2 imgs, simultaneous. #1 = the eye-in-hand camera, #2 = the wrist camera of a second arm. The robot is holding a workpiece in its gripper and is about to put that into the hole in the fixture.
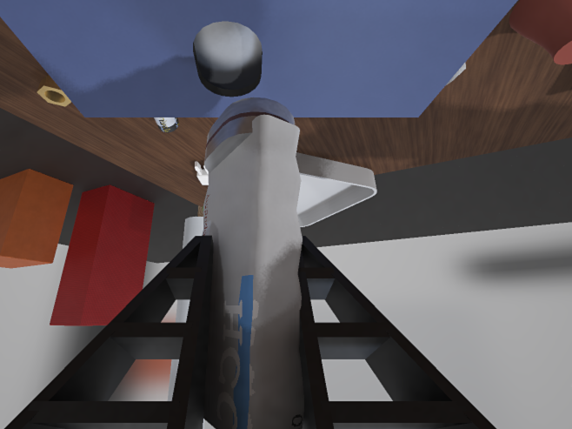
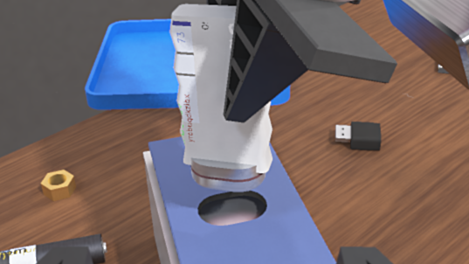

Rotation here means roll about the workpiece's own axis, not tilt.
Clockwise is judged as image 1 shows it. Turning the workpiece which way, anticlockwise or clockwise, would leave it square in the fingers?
anticlockwise
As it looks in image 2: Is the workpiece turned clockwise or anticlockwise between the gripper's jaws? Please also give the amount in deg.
clockwise, 30°
